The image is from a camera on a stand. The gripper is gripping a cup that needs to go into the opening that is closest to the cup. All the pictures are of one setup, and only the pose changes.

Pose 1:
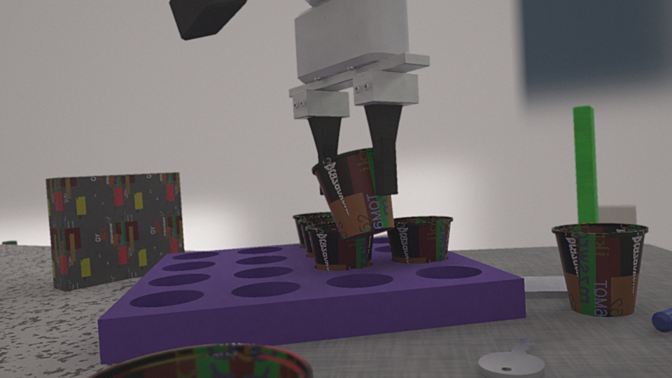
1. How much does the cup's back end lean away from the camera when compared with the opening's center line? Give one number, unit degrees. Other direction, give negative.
12
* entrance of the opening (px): (359, 280)
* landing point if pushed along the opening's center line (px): (371, 277)

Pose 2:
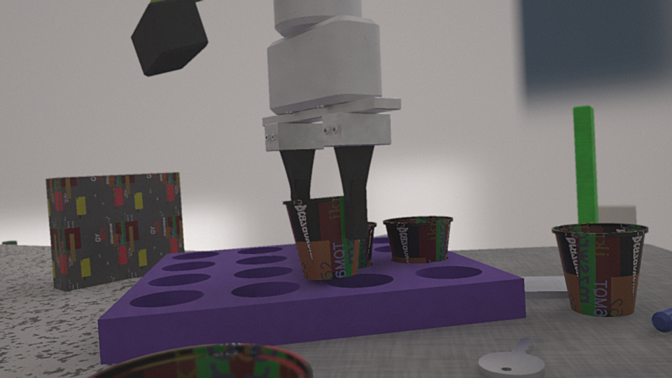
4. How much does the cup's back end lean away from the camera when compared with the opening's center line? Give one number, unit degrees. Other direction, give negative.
2
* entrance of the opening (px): (359, 280)
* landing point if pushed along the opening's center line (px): (331, 280)

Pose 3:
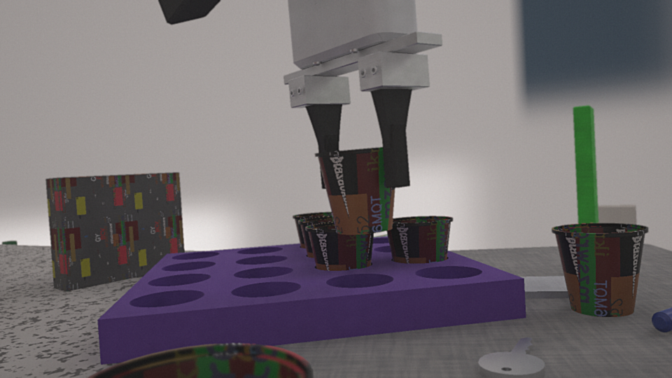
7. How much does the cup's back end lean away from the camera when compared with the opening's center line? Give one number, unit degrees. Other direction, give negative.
-1
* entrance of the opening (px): (359, 280)
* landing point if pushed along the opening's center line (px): (367, 282)

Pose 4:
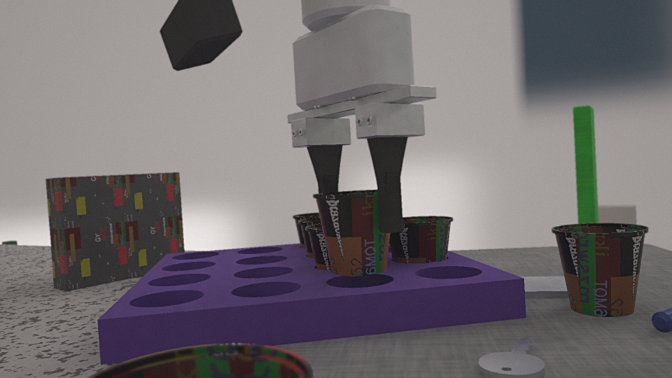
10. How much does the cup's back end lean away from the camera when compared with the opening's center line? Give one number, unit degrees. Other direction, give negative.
0
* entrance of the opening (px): (359, 280)
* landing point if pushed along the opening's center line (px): (359, 280)

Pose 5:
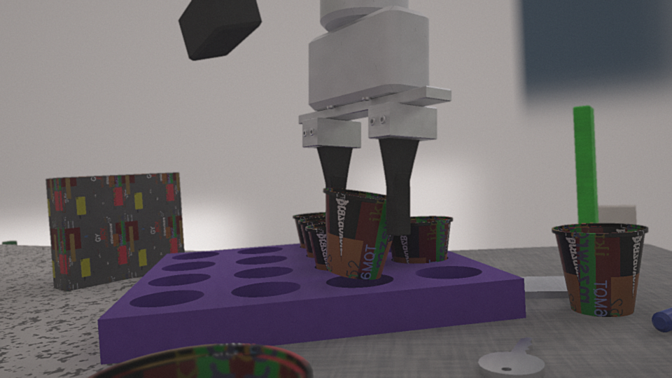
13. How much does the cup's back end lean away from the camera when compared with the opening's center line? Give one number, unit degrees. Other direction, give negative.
-2
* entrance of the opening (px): (359, 280)
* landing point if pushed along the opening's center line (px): (354, 280)

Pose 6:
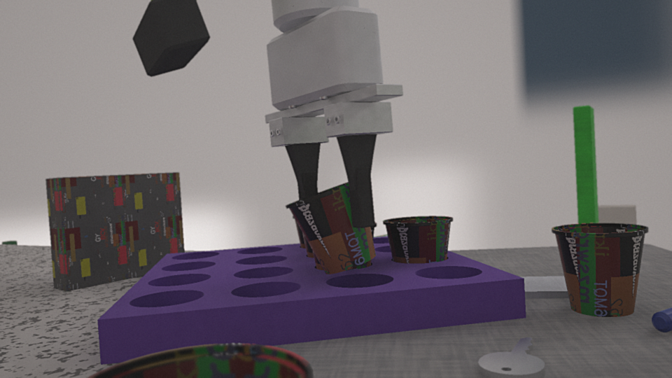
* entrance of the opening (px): (359, 280)
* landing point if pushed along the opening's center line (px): (351, 278)

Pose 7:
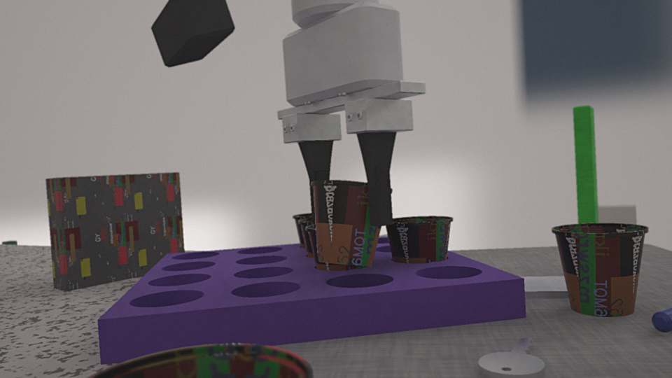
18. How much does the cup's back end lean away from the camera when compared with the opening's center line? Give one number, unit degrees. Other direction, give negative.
9
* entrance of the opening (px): (359, 280)
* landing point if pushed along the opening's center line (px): (345, 280)

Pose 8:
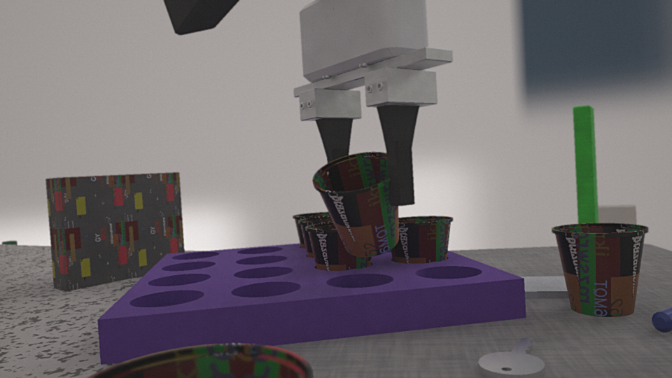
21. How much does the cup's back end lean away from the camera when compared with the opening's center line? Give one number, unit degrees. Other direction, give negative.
-24
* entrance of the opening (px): (359, 280)
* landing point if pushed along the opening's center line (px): (374, 279)
